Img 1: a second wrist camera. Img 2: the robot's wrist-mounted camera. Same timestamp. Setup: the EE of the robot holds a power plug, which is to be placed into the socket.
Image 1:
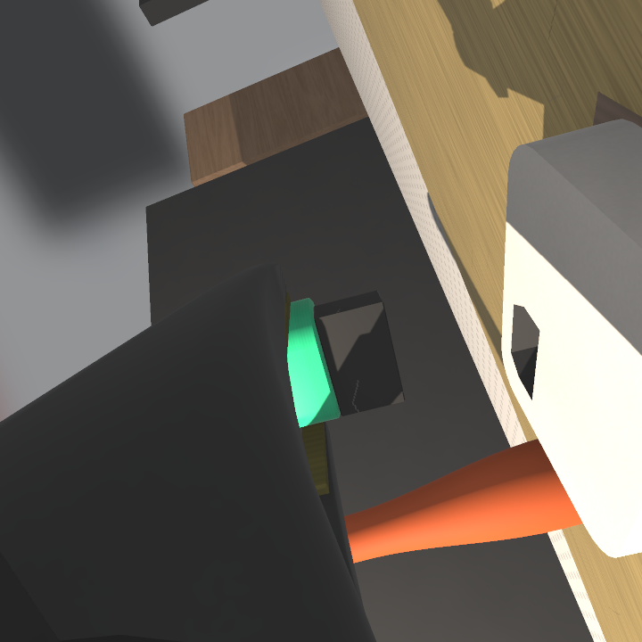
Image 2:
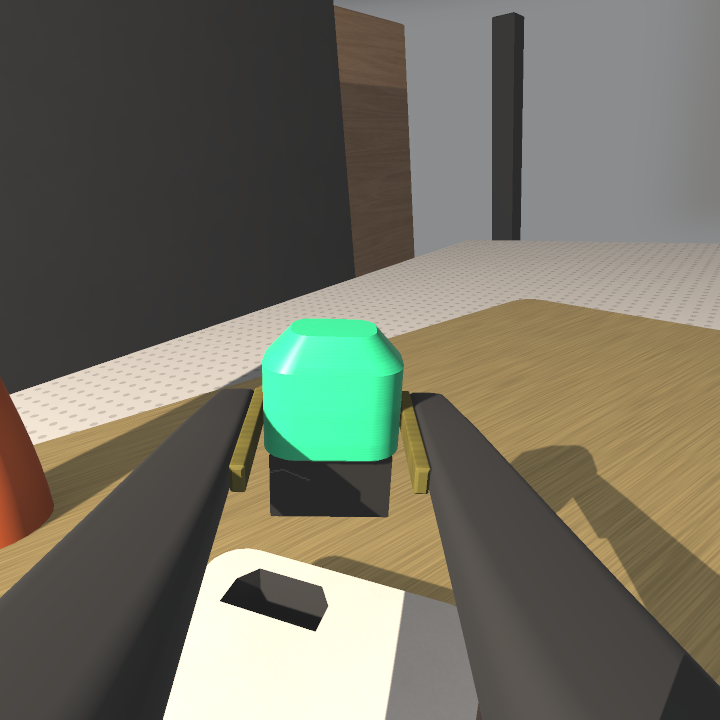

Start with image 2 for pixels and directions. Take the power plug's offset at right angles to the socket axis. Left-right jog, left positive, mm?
11.1 mm
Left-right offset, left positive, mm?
-11.1 mm
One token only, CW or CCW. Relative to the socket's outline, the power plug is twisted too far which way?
CCW
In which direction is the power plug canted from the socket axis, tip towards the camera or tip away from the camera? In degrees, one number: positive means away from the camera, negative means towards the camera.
0
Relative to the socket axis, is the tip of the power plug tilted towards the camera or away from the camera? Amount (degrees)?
0 degrees
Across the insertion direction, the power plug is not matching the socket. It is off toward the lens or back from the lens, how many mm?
Toward the lens, 3.9 mm.
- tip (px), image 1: x=390, y=341
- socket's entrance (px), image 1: x=523, y=348
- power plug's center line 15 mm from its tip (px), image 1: x=323, y=357
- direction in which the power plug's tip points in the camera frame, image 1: [0.97, -0.24, -0.05]
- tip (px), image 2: x=330, y=499
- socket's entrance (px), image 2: x=278, y=595
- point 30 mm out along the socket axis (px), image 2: x=277, y=486
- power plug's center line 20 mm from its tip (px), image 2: x=332, y=413
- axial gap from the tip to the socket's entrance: 29.4 mm
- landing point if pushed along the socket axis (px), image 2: x=327, y=607
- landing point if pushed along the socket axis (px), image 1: x=524, y=308
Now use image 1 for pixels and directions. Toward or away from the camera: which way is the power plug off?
Toward the camera
